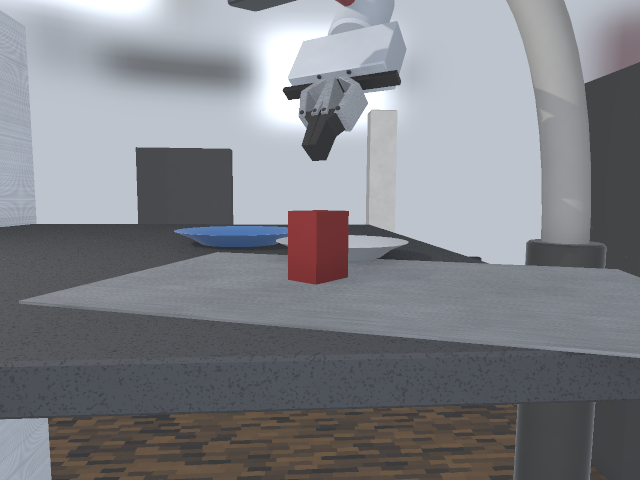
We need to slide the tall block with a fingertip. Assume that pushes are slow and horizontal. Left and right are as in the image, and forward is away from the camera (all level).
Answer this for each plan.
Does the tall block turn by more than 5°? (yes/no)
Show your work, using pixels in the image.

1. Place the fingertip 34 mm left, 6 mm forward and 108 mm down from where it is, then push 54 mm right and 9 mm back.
Center of mass: [318, 244]
Path: [279, 264] to [333, 266]
Looking along the push, its line passes 20 mm left of the center of mass.
Pushing on the left turns it clockwise.
Answer: yes
